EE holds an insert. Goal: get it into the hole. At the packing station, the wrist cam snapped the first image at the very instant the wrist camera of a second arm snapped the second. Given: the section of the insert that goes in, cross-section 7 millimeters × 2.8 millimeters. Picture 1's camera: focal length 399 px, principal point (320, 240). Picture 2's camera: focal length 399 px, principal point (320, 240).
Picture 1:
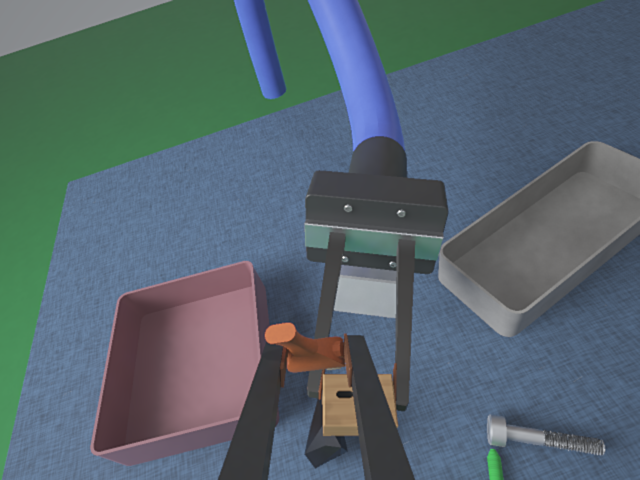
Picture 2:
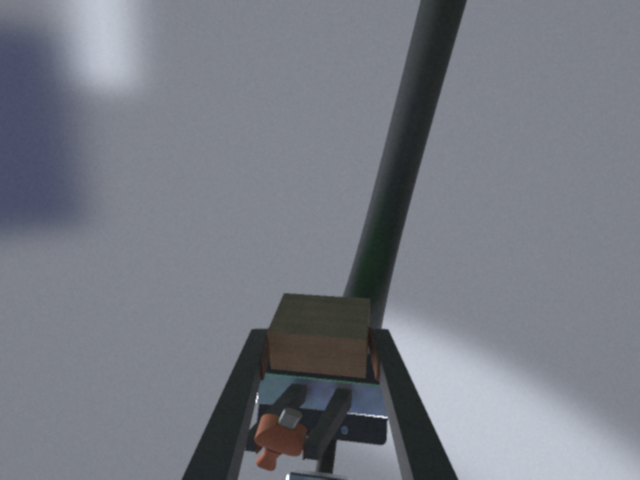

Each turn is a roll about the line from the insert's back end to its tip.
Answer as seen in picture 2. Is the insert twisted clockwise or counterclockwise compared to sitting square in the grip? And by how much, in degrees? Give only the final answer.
Clockwise, 2°
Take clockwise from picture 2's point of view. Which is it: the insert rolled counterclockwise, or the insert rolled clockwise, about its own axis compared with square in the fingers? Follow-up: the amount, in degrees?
Clockwise, 2°
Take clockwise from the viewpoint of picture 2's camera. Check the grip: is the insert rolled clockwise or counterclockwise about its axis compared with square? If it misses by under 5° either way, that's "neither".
neither
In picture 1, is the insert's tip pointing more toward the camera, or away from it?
Away
